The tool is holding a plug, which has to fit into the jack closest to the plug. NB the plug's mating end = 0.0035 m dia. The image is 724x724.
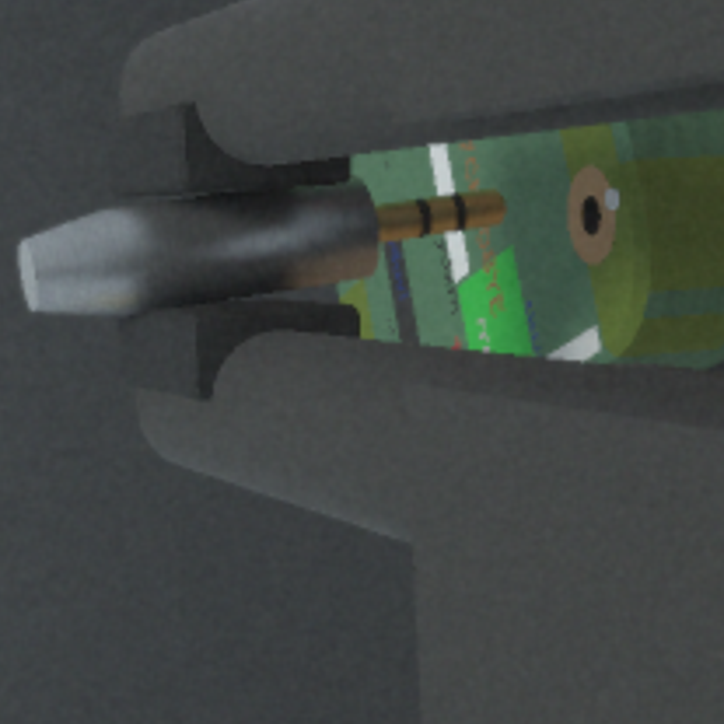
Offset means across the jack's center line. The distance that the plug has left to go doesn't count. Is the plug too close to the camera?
Yes.

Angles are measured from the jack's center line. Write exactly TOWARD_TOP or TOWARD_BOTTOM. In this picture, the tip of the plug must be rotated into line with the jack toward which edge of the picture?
TOWARD_BOTTOM

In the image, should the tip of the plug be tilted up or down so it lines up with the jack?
down

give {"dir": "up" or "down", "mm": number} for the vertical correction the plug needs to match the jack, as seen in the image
{"dir": "down", "mm": 1.4}

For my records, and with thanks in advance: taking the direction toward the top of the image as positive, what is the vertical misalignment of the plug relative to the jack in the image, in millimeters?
+1.4 mm
